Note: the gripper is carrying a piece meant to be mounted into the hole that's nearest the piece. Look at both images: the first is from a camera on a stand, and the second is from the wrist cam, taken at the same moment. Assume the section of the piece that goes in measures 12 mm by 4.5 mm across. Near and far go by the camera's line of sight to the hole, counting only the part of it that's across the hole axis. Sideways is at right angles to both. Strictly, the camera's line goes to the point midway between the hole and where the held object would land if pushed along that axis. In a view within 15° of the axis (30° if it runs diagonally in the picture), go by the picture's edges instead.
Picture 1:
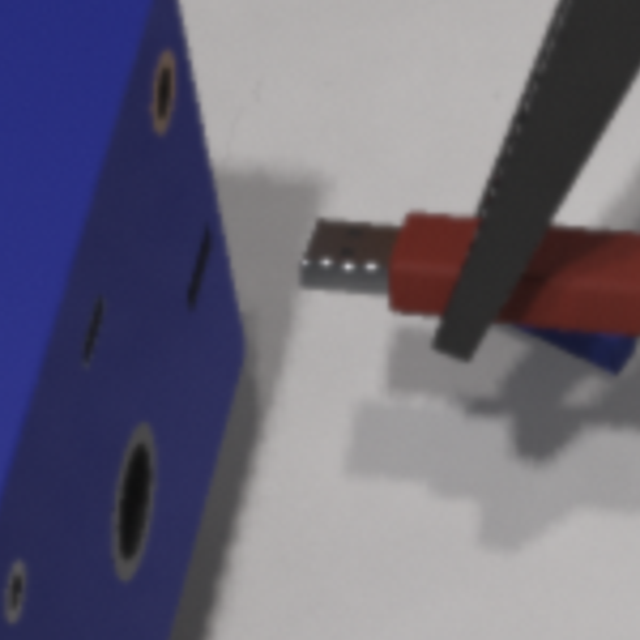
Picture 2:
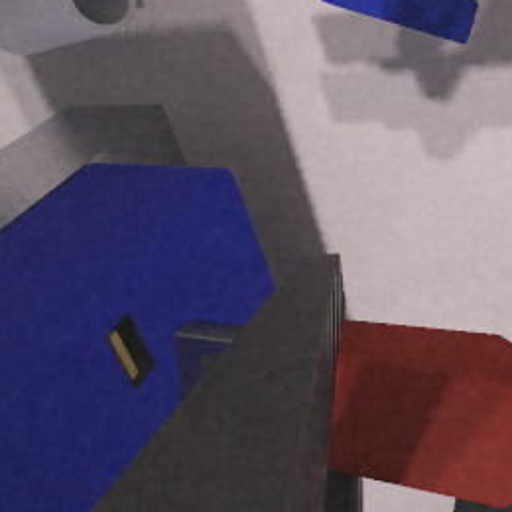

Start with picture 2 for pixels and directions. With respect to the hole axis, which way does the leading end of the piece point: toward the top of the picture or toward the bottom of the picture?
Down
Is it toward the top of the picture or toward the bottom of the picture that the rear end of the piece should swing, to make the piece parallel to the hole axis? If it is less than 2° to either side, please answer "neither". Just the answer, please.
Down
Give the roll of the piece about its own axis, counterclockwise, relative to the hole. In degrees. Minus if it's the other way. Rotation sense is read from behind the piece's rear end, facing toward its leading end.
-24
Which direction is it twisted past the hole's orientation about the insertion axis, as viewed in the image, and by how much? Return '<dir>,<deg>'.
clockwise,24
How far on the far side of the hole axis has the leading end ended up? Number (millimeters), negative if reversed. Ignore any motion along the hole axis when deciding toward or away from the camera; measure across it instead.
-4
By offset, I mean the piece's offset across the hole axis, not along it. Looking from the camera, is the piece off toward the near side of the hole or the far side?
Near side
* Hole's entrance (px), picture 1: [199, 269]
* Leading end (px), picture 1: [308, 253]
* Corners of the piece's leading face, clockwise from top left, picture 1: [317, 216], [316, 245], [300, 289], [300, 260]
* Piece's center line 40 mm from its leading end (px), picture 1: [605, 281]
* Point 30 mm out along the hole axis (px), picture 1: [419, 292]
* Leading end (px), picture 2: [187, 367]
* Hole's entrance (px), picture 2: [132, 351]
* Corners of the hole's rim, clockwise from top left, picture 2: [128, 310], [156, 364], [135, 392], [105, 337]
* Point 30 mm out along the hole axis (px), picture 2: [290, 387]
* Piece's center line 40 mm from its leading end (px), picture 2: [453, 409]
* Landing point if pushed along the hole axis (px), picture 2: [115, 350]
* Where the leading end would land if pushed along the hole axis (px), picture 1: [202, 242]
